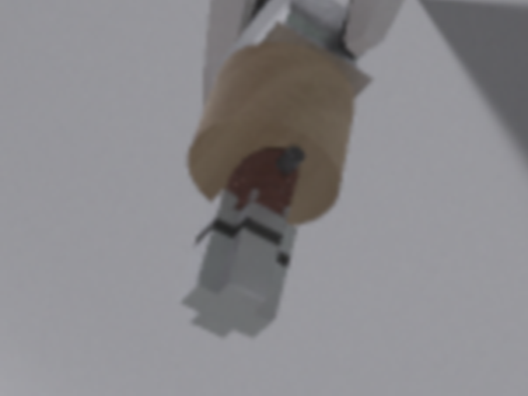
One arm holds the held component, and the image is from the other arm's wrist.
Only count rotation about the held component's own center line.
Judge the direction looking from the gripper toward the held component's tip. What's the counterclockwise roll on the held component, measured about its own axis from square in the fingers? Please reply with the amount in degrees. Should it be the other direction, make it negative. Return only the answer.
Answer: -18

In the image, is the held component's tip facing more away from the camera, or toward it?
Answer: toward

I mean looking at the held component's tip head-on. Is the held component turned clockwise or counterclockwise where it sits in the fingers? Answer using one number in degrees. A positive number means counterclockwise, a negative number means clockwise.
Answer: 18
